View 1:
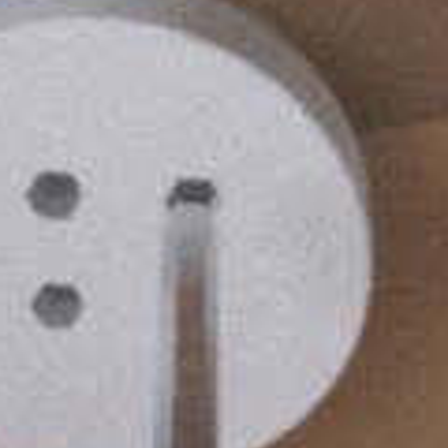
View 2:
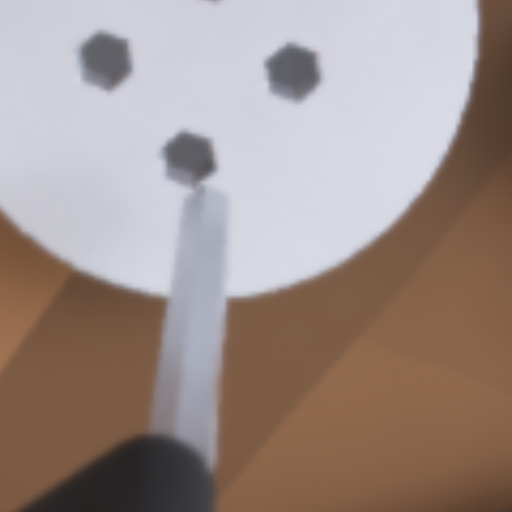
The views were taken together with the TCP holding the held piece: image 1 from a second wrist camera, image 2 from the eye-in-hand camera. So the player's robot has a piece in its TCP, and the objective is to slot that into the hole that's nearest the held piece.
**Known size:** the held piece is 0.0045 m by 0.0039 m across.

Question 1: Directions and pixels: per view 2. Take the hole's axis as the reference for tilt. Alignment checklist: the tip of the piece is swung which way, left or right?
right

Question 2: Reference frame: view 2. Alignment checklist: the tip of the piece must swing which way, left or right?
left

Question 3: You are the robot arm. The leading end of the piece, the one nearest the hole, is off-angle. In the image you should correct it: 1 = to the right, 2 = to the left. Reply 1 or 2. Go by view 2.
2

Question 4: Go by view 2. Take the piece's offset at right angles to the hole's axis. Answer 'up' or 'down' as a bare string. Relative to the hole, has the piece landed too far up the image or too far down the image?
down

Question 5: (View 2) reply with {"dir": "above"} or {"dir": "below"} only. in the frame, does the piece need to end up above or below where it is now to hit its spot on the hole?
{"dir": "above"}

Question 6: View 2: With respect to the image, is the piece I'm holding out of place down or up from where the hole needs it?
down

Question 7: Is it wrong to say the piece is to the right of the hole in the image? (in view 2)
No

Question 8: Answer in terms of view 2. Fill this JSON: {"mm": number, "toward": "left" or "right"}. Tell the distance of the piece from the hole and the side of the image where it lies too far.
{"mm": 1.8, "toward": "right"}
